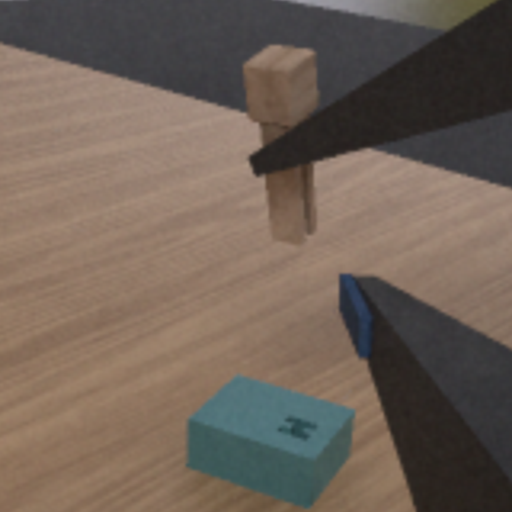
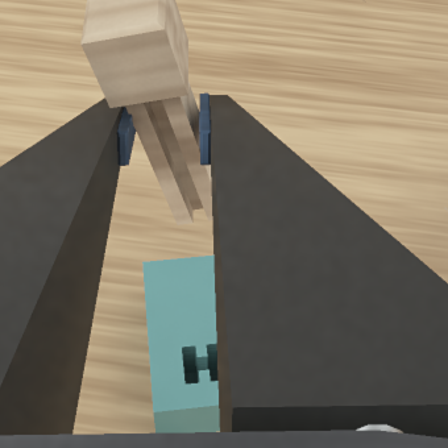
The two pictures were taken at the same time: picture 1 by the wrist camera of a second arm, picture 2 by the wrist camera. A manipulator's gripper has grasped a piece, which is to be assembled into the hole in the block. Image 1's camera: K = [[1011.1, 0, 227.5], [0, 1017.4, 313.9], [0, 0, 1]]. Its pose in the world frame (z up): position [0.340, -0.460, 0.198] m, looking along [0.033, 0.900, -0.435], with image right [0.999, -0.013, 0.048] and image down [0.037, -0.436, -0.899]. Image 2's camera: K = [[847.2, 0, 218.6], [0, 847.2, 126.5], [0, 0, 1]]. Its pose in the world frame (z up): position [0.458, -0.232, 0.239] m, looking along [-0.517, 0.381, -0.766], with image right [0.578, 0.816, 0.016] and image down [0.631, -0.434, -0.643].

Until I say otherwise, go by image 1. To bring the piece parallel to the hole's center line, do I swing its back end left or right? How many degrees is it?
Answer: 8° right
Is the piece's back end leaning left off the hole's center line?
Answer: Yes
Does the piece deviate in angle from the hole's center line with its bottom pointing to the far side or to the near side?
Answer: Far side
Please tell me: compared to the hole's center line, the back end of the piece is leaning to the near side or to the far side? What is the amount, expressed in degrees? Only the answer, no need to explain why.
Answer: 11° to the near side
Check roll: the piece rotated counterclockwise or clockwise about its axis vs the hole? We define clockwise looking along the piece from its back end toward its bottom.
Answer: Clockwise
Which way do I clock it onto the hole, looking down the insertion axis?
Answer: Counterclockwise
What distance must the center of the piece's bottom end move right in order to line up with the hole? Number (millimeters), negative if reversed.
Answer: 6.4
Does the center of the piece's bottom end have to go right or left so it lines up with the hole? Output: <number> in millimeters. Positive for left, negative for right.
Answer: -6.4
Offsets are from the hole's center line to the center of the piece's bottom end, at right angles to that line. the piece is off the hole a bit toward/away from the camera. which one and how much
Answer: away, 2.7 mm
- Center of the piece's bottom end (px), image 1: (294, 234)
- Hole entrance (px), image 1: (298, 428)
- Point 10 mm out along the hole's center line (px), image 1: (300, 401)
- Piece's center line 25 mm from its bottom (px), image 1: (288, 161)
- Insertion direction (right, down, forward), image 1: [-0.05, 0.90, 0.44]
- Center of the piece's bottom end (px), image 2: (200, 202)
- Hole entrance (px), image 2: (203, 363)
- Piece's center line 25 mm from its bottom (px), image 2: (171, 127)
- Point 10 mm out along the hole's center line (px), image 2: (203, 347)
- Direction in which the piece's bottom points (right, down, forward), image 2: [0.21, 0.66, 0.72]
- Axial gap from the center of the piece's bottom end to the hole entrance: 66.8 mm
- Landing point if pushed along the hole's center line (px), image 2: (200, 340)
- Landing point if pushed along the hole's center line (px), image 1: (279, 421)
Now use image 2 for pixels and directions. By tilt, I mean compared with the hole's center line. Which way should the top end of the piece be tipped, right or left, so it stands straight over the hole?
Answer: It should be tipped right.
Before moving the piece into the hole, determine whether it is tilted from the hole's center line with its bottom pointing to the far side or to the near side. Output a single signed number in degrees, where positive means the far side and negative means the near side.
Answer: -2
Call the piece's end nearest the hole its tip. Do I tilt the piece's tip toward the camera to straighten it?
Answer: No.
